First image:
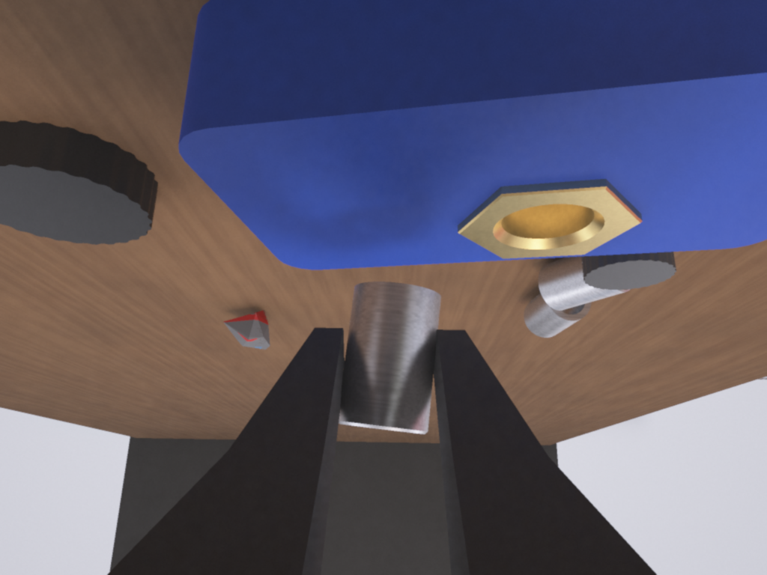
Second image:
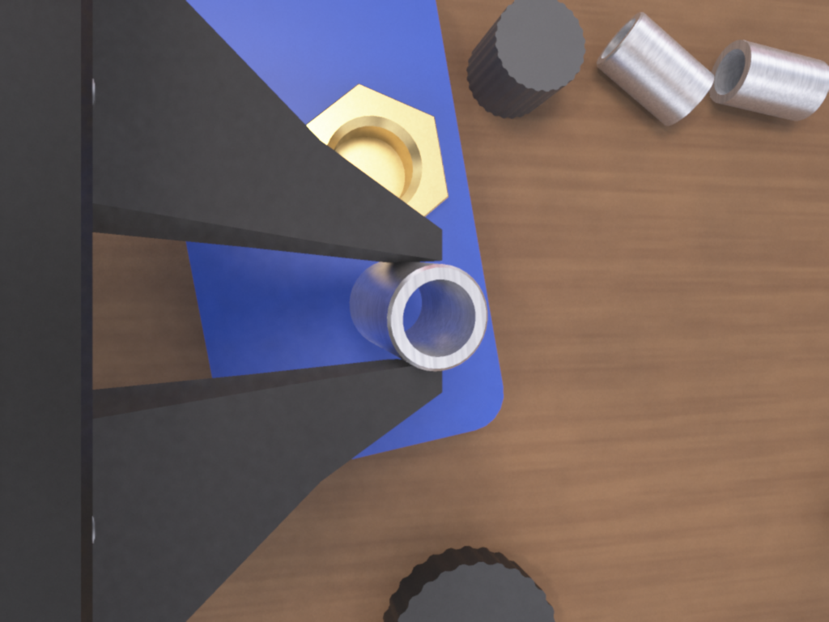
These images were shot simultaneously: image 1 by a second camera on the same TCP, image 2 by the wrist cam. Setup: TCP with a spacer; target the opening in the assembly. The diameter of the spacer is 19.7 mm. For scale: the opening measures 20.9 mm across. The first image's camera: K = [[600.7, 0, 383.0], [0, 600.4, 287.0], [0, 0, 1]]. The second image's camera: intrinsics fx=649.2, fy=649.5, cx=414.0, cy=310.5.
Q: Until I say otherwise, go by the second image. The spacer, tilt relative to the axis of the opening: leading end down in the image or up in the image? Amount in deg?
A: 6° up
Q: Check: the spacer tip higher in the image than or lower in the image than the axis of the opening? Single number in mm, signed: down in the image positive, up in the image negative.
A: 34.4
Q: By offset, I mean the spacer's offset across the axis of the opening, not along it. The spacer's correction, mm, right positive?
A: -1.7 mm
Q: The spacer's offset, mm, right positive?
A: 1.7 mm
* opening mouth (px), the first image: (547, 228)
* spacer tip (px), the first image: (397, 292)
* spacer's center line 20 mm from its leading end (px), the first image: (387, 381)
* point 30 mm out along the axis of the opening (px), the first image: (557, 356)
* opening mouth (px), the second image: (373, 165)
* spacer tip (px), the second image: (392, 303)
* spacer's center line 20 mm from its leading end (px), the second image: (421, 312)
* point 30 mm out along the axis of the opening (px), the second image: (397, 133)
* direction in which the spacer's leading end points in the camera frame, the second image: [-0.32, -0.10, 0.94]
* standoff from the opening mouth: 15.6 mm
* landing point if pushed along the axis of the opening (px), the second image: (380, 304)
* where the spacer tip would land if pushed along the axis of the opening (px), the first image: (398, 229)
